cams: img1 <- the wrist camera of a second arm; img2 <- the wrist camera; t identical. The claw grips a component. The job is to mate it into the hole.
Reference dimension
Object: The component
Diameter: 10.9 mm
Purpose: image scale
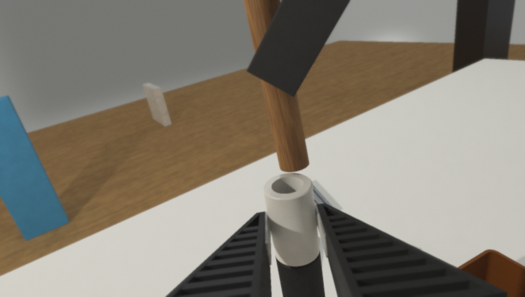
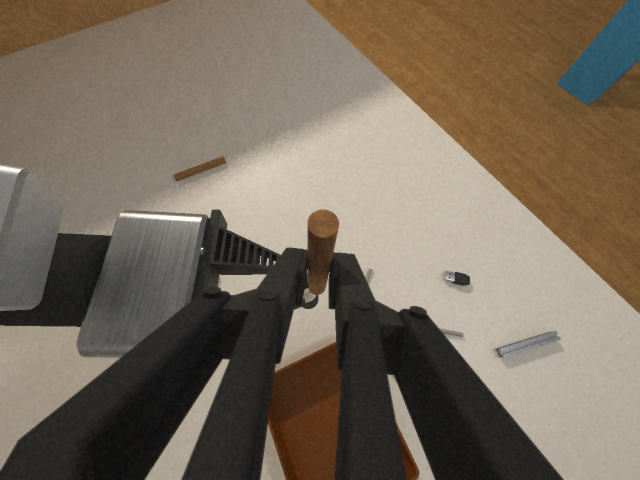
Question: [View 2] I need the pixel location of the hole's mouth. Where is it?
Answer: (302, 281)

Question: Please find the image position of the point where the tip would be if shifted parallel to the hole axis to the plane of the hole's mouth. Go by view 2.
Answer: (317, 286)

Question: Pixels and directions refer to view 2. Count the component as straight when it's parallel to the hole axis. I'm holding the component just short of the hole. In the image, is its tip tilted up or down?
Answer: Down

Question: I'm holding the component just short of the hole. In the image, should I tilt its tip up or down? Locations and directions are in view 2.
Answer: Up

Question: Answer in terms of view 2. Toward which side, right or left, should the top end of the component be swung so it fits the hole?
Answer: left

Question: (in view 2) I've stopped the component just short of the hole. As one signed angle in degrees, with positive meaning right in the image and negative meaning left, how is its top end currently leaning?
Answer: 3°

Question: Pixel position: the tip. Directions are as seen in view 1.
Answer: (294, 165)

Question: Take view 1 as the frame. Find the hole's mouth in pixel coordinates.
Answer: (287, 184)

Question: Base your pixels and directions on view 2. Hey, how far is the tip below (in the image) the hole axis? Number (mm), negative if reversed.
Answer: 3.7

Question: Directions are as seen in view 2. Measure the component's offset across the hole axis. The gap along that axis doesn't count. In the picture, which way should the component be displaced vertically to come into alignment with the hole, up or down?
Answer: Up

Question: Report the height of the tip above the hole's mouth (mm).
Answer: 2.2

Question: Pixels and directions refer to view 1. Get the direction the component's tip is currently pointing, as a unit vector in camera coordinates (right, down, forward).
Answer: [0.21, 0.91, 0.36]

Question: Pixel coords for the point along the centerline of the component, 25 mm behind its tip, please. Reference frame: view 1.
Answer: (281, 99)

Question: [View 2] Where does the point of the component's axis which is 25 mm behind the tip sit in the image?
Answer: (318, 273)

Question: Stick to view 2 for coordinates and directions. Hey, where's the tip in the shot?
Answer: (317, 286)

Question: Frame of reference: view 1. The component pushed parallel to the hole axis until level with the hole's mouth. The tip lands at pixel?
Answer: (295, 170)

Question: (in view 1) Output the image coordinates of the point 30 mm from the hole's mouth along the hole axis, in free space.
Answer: (274, 101)

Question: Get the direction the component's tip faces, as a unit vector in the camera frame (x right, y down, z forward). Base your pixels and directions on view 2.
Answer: [-0.06, 0.42, 0.91]

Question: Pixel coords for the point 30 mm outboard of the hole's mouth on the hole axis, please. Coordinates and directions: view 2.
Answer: (297, 267)
